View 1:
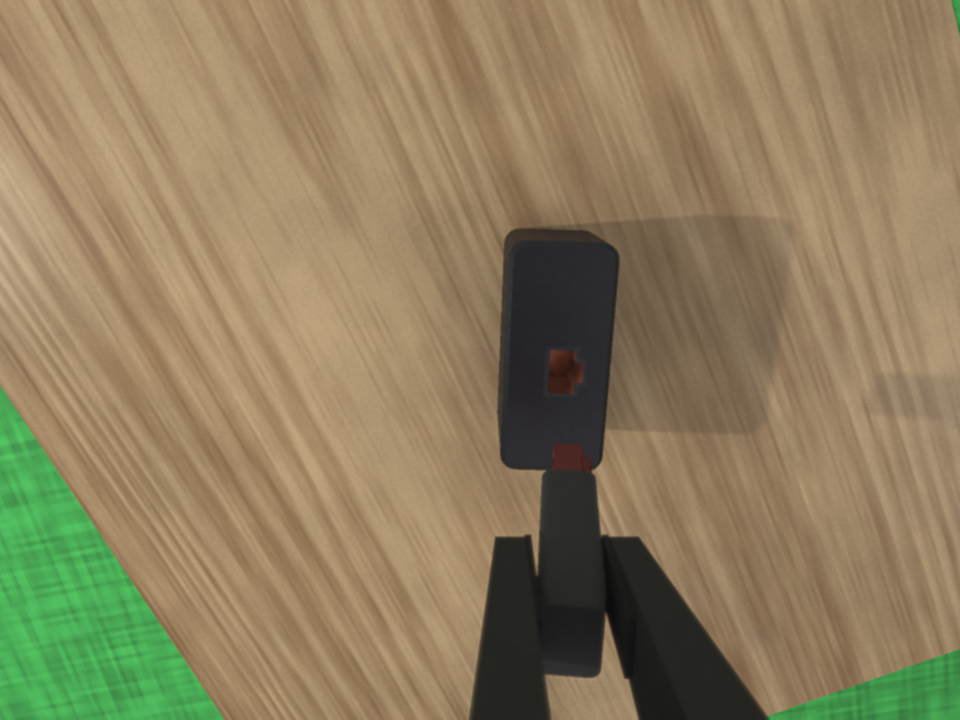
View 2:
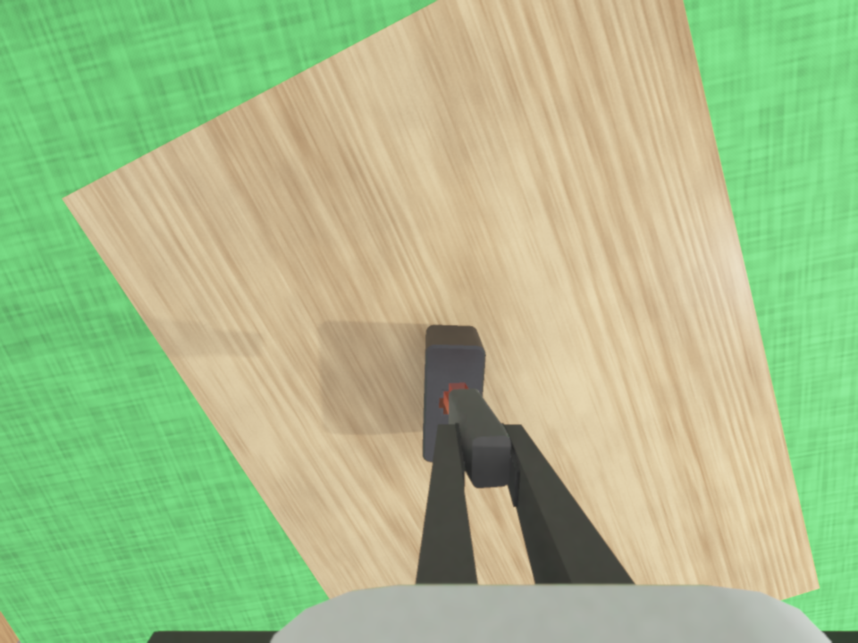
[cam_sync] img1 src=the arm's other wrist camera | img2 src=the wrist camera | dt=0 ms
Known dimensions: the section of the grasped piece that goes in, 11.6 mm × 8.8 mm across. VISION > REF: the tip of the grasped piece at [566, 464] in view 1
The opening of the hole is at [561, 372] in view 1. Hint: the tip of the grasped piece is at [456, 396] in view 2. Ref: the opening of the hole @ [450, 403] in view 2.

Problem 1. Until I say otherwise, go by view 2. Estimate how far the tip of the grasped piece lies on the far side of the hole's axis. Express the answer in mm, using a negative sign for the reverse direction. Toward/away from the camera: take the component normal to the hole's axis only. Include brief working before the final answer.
View 2: leading end at [456, 396], hole at [450, 403]
View 1: leading end at [566, 464], hole at [561, 372]
Let g be the gap along the axis, d the offset away from view 2's camera, and s the offset to the right in view 2
s ≈ 3.1 mm
In view 2 it looks -2.6 mm out along the axis: 0.46 g + 0.89 d - 0.01 s = -2.6
In view 1 it looks 21.1 mm out along the axis: 0.31 g - 0.92 d - 0.24 s = 21.1
Solving: g = 24.4 mm, d = -15.5 mm
Final answer: -15.5
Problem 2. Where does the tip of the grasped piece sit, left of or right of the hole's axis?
Right
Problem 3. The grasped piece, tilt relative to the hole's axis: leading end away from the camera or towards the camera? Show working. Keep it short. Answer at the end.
Leading end at [456, 396]
50 mm back along its center line: [486, 452]
If it were straight, that would be at [468, 472]
The difference has a component of 16.3 px towards the camera
At about 2.92 px/mm, that's 16.3 / 2.92 = 5.6 mm
Its tail end leans asin(5.6 / 50) = 6° that way, so its leading end points away from the camera
Final answer: Away
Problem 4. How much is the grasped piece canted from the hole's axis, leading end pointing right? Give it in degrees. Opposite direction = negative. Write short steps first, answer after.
Leading end at [456, 396]
50 mm back along its center line: [486, 452]
If it were straight, that would be at [468, 472]
The difference has a component of 20.6 px right
At about 3.4 px/mm, that's 20.6 / 3.4 = 6.1 mm
Its tail end leans asin(6.1 / 50) = 7° that way, so its leading end points left
Final answer: -7
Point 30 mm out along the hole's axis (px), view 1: [576, 411]
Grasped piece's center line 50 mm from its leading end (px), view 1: [569, 617]
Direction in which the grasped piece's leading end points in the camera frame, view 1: [0.11, -0.39, 0.91]
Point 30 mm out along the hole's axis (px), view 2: [454, 437]
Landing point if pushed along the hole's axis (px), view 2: [453, 373]
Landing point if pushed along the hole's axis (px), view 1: [556, 427]
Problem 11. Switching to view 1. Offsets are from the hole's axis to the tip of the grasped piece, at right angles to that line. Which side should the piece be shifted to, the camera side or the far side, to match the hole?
The camera side, 14.6 mm.
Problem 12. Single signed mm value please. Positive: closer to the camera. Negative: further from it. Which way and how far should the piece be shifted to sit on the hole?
14.6
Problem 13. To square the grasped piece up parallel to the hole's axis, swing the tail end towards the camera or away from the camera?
Towards
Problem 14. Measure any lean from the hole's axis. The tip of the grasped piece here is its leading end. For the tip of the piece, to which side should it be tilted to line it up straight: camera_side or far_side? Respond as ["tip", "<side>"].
["tip", "far_side"]
